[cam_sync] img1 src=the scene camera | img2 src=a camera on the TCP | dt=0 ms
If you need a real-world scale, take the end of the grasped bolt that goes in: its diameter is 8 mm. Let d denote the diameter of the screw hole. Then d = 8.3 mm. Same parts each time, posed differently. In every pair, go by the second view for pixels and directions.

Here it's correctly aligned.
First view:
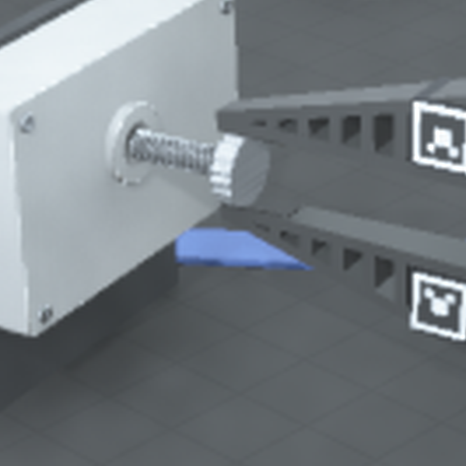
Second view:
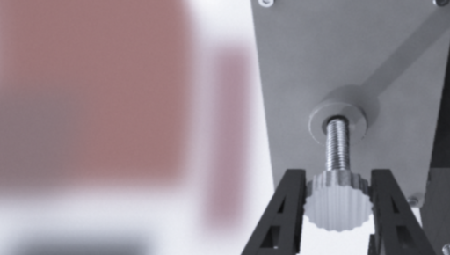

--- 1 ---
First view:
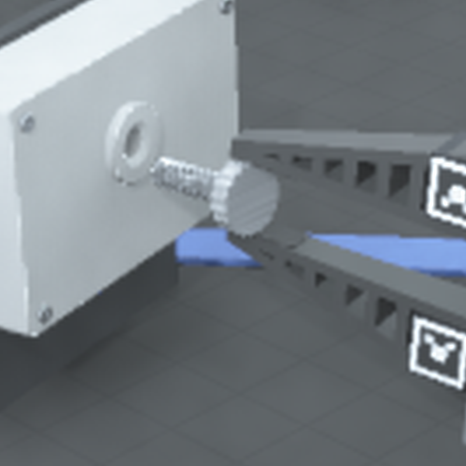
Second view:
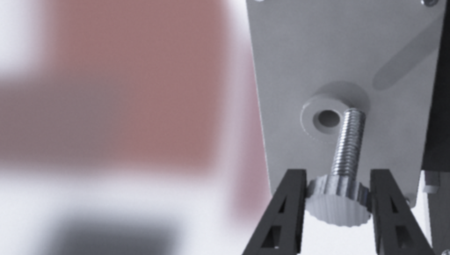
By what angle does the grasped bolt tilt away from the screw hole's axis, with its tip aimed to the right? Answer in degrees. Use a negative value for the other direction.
+3
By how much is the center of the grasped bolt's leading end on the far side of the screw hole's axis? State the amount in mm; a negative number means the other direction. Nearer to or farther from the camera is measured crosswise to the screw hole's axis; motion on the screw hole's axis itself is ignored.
-7.1
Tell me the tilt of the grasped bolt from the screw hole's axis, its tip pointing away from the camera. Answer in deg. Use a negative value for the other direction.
-14
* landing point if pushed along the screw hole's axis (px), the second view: [355, 110]
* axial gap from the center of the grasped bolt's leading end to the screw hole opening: 2.9 mm

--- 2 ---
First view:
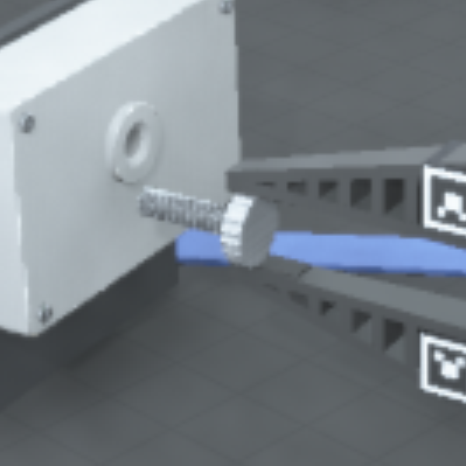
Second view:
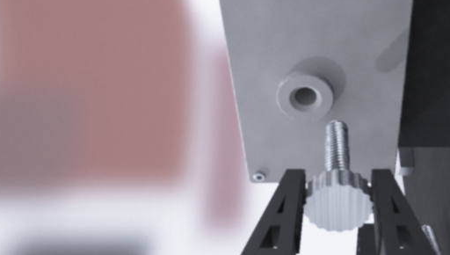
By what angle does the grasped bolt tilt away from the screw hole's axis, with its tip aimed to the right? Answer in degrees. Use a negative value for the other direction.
-1
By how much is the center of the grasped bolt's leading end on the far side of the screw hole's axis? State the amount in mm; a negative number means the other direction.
+6.7
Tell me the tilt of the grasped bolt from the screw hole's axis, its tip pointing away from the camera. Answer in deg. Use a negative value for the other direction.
+1
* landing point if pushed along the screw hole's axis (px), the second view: [337, 116]
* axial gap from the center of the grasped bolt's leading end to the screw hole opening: 7.1 mm

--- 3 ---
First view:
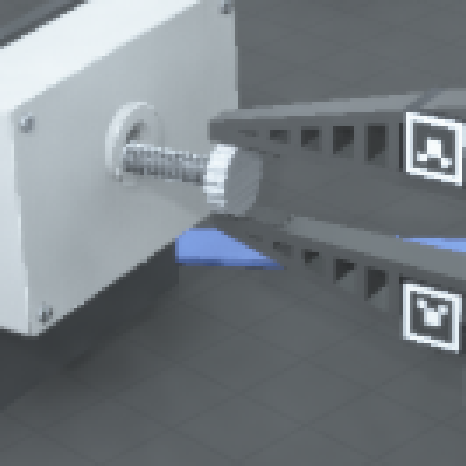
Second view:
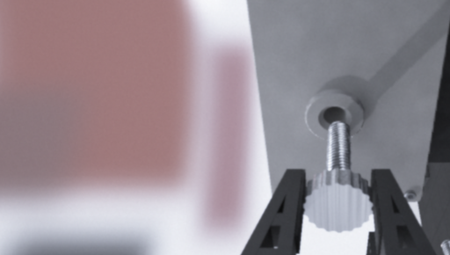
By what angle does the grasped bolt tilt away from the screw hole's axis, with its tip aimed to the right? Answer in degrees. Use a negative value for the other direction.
+1
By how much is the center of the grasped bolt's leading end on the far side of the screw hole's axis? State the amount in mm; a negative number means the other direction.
+4.5
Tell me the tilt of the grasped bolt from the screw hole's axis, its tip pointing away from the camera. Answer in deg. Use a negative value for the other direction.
+2
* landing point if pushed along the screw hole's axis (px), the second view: [339, 128]
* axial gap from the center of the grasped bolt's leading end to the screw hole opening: 0.3 mm
